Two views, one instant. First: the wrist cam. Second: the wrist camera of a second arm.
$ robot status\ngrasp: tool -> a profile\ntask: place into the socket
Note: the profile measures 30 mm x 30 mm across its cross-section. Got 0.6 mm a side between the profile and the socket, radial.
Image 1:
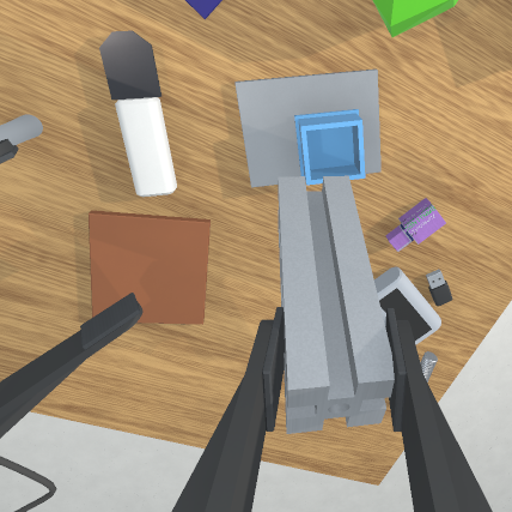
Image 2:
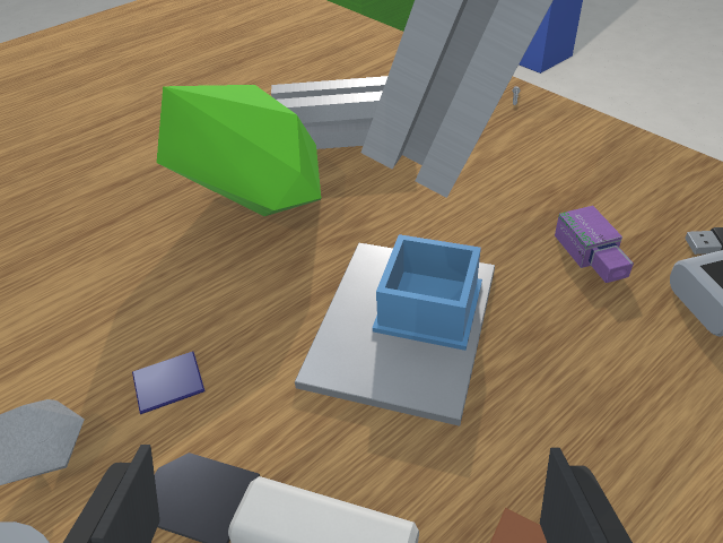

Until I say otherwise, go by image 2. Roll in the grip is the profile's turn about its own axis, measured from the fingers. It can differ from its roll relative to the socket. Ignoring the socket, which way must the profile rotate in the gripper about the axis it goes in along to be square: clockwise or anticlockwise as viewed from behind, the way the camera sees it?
anticlockwise
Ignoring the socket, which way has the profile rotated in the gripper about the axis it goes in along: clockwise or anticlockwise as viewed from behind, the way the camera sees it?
clockwise
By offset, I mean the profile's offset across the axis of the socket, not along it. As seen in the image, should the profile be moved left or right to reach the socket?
Right
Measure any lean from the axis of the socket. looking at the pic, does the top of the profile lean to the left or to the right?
right
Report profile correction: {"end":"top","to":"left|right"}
{"end":"top","to":"left"}
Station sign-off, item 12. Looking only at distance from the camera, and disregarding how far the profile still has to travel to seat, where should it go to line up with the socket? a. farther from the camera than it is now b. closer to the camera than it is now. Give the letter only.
a
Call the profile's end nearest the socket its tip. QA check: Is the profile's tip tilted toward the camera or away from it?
The tip is tilted 6° away from the camera.
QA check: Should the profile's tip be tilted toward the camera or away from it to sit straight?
The tip should be tilted 6° toward the camera.
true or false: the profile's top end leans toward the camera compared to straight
true
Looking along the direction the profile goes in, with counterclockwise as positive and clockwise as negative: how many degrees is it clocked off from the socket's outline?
-6°
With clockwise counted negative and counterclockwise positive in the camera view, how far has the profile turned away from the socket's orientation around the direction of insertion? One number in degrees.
-6°
